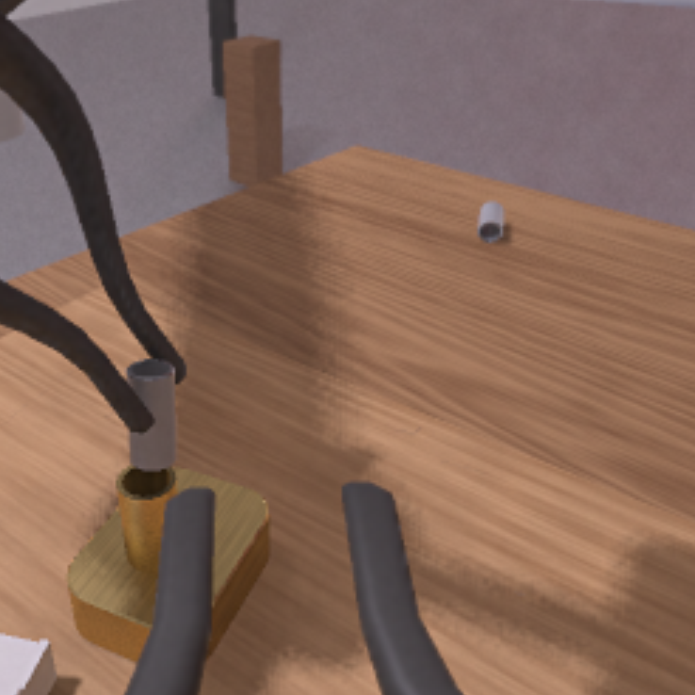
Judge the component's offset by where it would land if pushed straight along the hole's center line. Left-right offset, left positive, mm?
-2.1 mm
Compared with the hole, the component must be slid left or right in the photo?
Left
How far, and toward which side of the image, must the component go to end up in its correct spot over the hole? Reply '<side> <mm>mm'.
left 2.1mm
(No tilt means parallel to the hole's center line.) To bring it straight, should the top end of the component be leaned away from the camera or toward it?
Lean it 6 degrees toward the camera.
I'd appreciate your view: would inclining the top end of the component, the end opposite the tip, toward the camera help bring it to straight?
Yes
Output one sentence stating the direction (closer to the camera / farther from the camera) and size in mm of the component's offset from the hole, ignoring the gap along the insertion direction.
The component is 3.1 mm farther from the camera.
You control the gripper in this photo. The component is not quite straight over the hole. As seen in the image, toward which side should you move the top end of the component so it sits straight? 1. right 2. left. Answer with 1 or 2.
2
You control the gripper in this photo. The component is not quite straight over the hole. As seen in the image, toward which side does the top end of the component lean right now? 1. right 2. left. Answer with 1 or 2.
1
